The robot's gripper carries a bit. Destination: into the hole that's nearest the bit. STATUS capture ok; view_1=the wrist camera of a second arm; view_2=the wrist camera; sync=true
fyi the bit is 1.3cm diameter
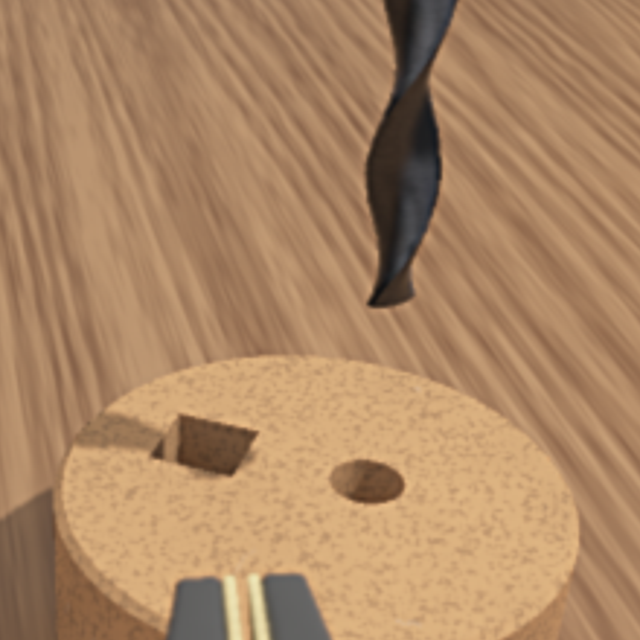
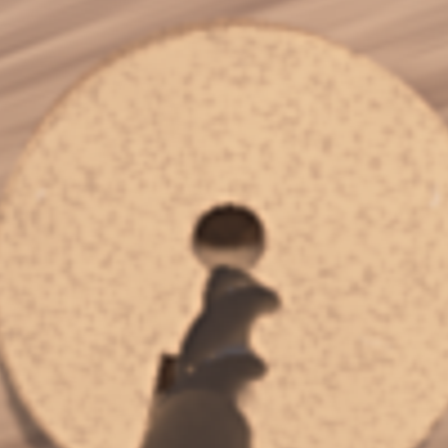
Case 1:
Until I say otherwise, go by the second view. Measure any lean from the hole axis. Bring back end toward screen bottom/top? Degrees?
Toward screen top, 2°

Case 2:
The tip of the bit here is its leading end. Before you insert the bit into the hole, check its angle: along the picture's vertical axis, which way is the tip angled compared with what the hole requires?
Up

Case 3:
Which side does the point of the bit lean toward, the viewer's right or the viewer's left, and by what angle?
The viewer's right, 9°

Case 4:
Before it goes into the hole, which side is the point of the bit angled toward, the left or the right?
It's angled toward the right.

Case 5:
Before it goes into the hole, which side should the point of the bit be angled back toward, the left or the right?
It should be angled back toward the left.
